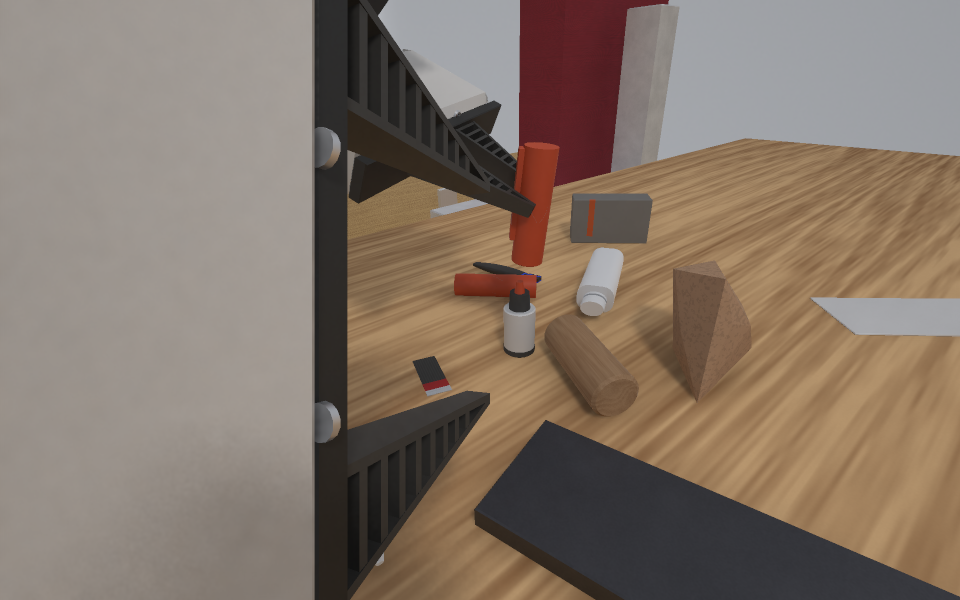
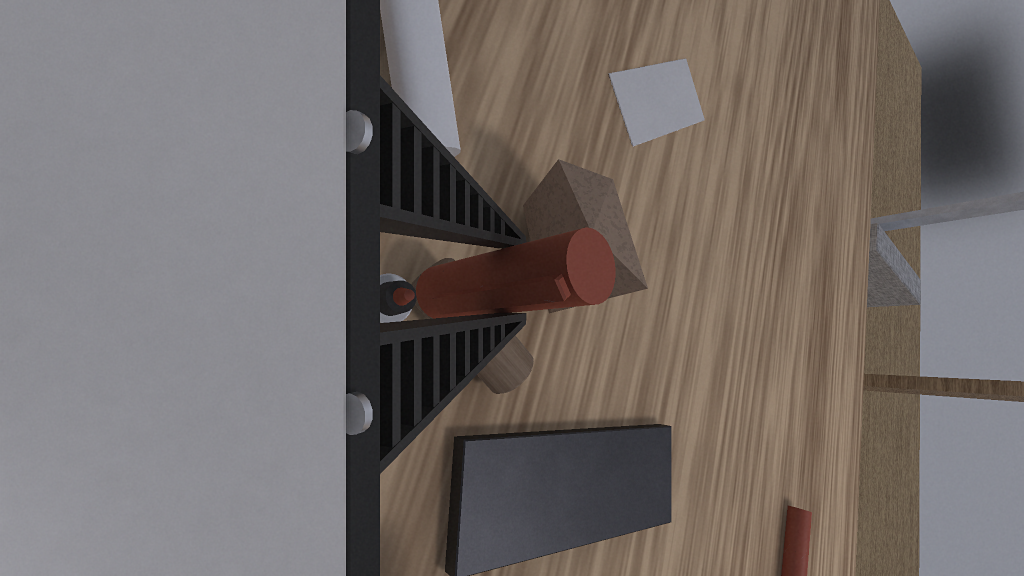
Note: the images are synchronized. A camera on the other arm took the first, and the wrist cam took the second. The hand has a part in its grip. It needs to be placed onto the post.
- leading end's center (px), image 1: [526, 260]
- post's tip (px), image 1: [519, 281]
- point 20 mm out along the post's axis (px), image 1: [520, 245]
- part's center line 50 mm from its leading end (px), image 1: [539, 161]
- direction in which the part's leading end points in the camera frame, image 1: [-0.06, 0.87, 0.49]
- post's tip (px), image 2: [409, 295]
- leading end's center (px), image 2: [439, 292]
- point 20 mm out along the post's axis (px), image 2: [438, 289]
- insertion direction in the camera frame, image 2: [-0.59, 0.09, 0.80]
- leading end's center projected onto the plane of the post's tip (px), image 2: [420, 296]
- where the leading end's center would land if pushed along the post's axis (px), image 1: [526, 282]
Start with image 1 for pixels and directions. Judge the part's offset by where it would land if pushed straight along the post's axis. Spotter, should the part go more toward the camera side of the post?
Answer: No
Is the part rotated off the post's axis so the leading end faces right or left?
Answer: left
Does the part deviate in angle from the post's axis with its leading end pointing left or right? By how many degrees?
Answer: left, 5.9°
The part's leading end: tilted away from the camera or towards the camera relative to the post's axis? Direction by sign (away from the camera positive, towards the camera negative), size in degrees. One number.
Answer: 1.6
